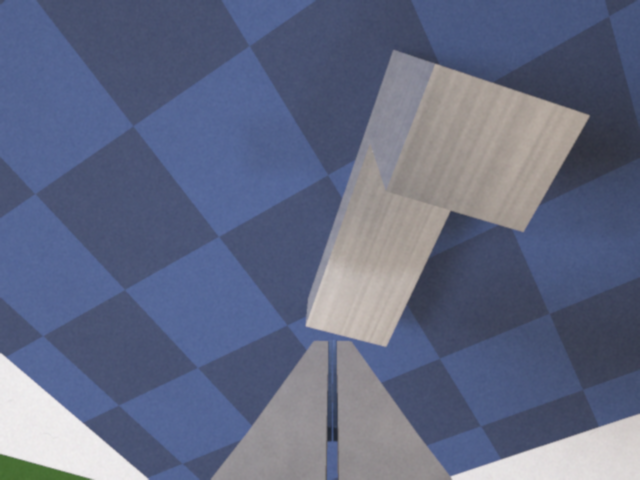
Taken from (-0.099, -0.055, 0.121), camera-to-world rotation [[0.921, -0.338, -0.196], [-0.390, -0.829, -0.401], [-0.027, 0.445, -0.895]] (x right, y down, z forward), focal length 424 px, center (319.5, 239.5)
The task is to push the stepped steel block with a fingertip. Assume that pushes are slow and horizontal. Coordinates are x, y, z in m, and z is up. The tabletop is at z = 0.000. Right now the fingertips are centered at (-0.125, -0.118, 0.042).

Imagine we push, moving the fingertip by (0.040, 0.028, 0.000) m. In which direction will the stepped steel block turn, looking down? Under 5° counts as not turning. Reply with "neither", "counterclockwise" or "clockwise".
neither

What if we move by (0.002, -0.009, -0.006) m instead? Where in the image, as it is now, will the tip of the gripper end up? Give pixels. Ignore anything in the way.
(352, 354)

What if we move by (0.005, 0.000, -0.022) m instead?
(349, 289)

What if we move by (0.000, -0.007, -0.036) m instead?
(342, 288)
